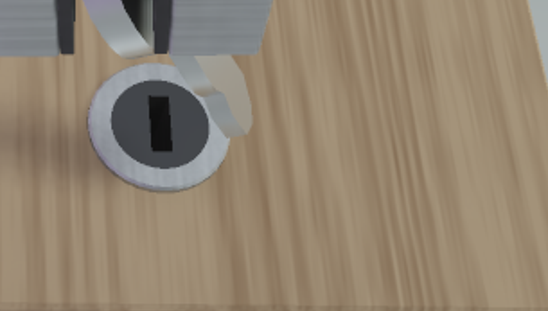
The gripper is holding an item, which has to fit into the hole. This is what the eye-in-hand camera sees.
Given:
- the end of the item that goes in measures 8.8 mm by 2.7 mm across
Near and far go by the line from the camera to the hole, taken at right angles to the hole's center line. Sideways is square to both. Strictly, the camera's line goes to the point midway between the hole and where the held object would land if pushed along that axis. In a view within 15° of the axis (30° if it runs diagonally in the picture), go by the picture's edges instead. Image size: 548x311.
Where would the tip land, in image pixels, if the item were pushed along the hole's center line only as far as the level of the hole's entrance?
[207, 186]
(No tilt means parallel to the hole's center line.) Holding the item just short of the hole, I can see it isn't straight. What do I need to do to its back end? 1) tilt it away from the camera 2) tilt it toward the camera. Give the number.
1
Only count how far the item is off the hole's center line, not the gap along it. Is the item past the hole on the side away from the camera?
No
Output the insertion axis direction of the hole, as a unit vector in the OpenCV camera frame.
[-0.16, 0.48, 0.86]
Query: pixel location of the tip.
[242, 116]
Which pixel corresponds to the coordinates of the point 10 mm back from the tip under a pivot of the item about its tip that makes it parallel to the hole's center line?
[261, 78]
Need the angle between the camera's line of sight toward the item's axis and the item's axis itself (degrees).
31
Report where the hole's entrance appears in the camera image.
[160, 123]
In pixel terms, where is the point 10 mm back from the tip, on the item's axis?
[218, 82]
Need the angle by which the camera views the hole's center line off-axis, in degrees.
30
